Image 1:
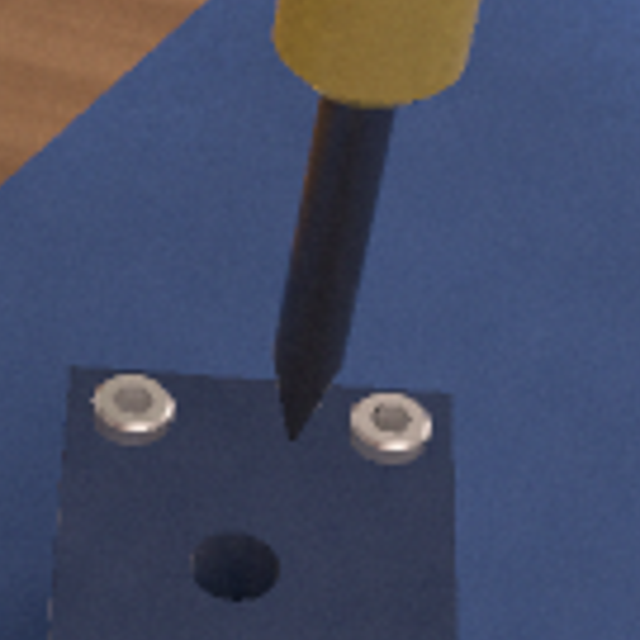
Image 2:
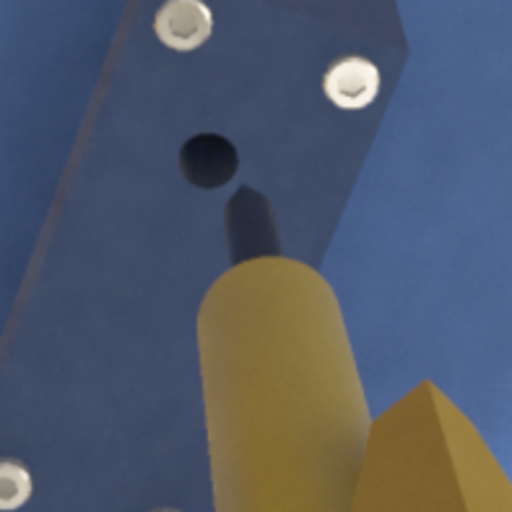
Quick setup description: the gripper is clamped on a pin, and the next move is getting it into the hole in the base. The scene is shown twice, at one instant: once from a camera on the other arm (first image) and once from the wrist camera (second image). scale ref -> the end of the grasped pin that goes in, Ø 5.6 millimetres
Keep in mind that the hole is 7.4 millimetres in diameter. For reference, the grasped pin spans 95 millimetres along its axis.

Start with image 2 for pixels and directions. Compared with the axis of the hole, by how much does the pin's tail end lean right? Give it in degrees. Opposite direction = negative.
+4
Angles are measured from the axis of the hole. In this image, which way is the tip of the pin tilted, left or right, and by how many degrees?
Left, 4 degrees
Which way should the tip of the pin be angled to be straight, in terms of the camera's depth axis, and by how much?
Toward the camera, 4°
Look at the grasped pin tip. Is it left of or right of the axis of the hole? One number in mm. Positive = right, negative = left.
+4
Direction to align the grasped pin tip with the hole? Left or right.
left
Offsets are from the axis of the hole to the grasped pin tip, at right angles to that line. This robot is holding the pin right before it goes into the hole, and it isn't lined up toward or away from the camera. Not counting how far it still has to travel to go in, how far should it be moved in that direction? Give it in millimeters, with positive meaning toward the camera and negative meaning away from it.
-2 mm
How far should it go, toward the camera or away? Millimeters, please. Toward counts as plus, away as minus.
-2 mm
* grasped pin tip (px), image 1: (292, 436)
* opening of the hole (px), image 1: (234, 566)
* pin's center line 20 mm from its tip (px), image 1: (332, 235)
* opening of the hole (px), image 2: (208, 161)
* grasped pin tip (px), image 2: (243, 187)
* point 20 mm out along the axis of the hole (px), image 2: (205, 232)
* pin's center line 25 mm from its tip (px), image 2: (259, 274)
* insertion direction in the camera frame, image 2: [-0.04, -0.28, 0.96]
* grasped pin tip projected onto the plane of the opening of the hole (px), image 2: (242, 146)
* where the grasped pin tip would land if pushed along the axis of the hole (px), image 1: (275, 539)
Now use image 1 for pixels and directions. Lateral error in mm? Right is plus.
3 mm
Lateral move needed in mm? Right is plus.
-3 mm
